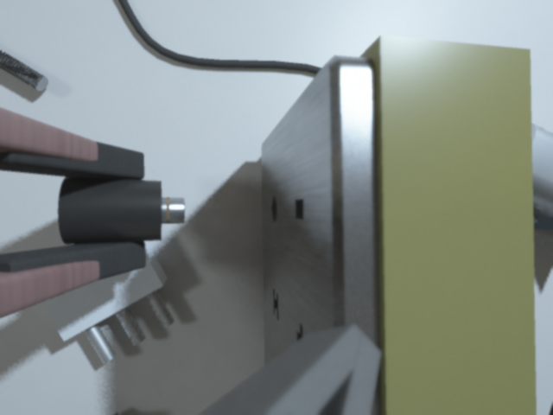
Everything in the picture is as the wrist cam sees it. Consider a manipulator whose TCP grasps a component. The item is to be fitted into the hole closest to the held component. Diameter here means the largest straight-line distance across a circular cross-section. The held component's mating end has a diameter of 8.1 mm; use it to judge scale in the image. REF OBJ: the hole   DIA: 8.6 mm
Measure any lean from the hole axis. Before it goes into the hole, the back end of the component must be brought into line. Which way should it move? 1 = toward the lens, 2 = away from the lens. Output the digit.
2
